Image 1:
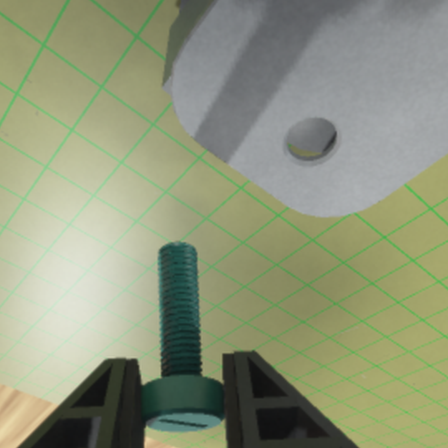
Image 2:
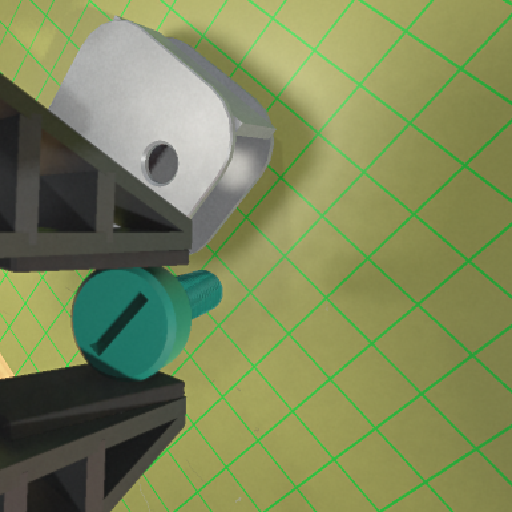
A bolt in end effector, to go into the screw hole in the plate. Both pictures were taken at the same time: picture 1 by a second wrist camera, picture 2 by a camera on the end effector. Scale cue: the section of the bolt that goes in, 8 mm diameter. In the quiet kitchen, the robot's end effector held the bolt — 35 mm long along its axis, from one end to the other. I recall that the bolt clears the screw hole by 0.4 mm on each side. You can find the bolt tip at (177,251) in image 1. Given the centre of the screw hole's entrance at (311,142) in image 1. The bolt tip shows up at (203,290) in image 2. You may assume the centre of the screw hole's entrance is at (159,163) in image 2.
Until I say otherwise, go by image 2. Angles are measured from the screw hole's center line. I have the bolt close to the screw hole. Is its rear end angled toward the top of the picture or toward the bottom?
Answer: Top
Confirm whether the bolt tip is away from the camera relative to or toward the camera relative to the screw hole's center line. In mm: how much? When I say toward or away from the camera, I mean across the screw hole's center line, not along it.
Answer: Toward, 12.4 mm
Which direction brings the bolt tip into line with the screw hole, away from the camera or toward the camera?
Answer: Away
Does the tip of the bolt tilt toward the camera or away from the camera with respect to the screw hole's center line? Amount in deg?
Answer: Away, 12 deg
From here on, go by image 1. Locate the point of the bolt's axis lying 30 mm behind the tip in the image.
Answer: (182,396)
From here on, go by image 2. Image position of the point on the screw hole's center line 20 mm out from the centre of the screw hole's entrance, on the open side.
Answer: (99,162)
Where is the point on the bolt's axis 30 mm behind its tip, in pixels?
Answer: (135,316)
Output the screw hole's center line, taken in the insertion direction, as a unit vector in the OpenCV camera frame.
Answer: [0.58, -0.06, 0.81]
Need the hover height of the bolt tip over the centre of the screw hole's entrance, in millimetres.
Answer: 10.0 mm
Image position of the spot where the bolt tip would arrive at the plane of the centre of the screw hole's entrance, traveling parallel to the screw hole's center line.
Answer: (227,281)
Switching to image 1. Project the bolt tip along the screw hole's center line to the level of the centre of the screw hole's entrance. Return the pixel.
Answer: (180,215)
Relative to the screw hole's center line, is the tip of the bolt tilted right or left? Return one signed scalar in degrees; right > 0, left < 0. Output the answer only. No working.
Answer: -5
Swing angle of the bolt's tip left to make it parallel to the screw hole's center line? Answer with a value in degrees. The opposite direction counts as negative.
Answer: -5
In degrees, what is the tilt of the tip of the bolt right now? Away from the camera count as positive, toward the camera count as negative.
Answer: -12°
